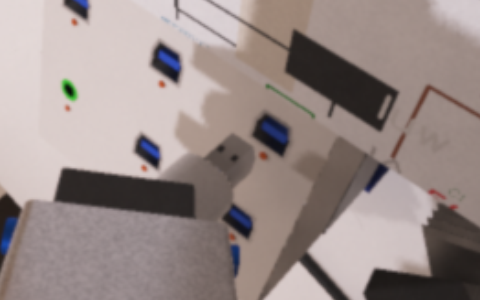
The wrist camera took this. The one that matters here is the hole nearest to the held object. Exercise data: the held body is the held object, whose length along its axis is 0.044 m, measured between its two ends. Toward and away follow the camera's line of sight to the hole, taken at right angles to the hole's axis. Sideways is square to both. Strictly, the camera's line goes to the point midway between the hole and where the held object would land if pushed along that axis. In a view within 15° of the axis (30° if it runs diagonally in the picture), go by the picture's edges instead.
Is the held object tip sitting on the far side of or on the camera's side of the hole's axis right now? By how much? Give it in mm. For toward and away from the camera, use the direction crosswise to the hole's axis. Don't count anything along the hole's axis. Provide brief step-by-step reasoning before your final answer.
Leading end at (240, 150), hole at (272, 134)
Gap along the axis ≈ 7.4 mm
Pushed straight in, it lands at (259, 134)
Its miss has a component of 10.2 px away from the camera
Scale that way ≈ 3.21 px/mm
Offset = 10.2 / 3.21 = 3.2 mm
=> Far side, 3.2 mm
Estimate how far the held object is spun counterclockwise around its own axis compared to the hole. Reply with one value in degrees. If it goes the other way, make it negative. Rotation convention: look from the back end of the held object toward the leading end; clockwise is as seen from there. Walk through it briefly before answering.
Across its leading end, its midline runs from (225, 140) to (255, 160)
Matched to the hole, that would run from (225, 140) to (255, 160)
So it's rolled about 0°
=> 0
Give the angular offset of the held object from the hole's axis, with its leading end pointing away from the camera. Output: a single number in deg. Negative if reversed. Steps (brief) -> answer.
If it were straight, the held object would be seen about 48° from end-on
It's seen about 52° from end-on
Its back end leans 52 - 48 = 4° away from the camera, so its leading end points towards the camera
=> -4
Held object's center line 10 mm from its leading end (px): (212, 176)
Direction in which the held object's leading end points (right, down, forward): [0.60, -0.50, 0.63]
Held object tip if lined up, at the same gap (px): (253, 149)
